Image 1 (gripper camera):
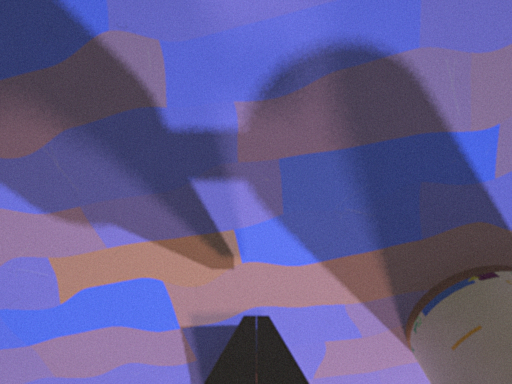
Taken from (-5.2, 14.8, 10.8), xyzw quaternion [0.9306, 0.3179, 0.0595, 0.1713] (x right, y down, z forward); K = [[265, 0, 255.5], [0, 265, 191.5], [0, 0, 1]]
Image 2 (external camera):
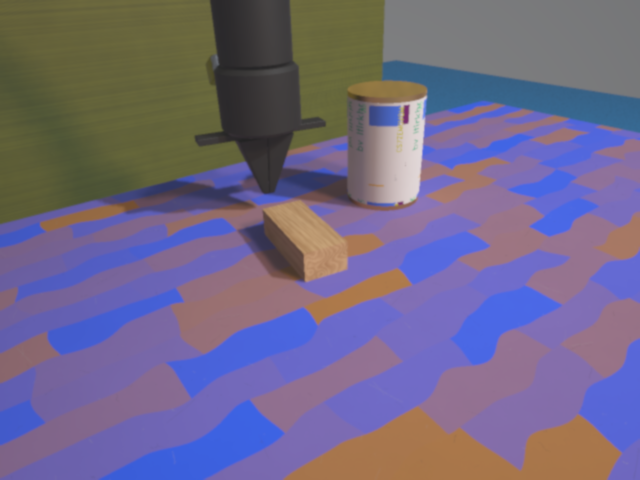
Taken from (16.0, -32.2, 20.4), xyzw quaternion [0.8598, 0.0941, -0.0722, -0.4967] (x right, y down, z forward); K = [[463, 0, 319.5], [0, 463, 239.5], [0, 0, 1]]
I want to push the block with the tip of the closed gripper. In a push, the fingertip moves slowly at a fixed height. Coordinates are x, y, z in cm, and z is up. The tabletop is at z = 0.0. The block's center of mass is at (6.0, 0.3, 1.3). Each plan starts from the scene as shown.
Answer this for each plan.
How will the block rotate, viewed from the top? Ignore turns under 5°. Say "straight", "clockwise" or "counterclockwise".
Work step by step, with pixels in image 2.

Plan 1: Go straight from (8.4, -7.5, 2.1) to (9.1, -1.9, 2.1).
Center of mass: (302, 237)
Path: (304, 285) to (332, 245)
Looking along the push, its line passes 3.3 cm right of the center of mass.
Pushing on the right turns it counterclockwise.
Answer: counterclockwise

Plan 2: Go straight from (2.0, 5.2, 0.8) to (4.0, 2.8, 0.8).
Center of mass: (302, 237)
Path: (275, 213) to (287, 227)
The line of the push goes through the center of mass.
That leaves almost no lever to turn it.
Answer: straight

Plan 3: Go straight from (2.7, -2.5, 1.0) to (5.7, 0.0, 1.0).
Center of mass: (302, 237)
Path: (253, 254) to (297, 242)
The line of the push goes through the center of mass.
That leaves almost no lever to turn it.
Answer: straight
